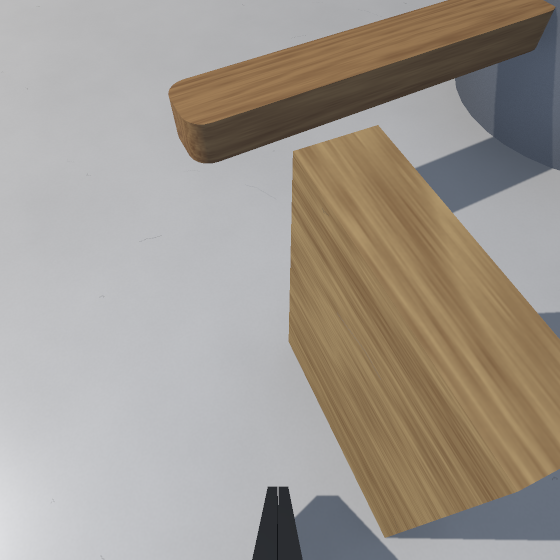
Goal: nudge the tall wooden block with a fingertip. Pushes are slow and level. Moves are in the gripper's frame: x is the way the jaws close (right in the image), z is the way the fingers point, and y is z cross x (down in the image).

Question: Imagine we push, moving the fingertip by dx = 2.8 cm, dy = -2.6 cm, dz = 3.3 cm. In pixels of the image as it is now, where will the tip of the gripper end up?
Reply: (369, 352)

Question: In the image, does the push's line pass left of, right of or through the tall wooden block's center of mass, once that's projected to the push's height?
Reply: Left of it

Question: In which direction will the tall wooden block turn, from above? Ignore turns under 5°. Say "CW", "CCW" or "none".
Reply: CW

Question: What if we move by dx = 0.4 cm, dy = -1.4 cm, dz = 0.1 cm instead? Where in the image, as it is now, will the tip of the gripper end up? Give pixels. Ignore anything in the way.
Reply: (294, 457)

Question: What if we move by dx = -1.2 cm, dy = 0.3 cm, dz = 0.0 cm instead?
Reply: (232, 510)

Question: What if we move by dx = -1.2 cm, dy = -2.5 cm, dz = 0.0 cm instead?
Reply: (226, 421)
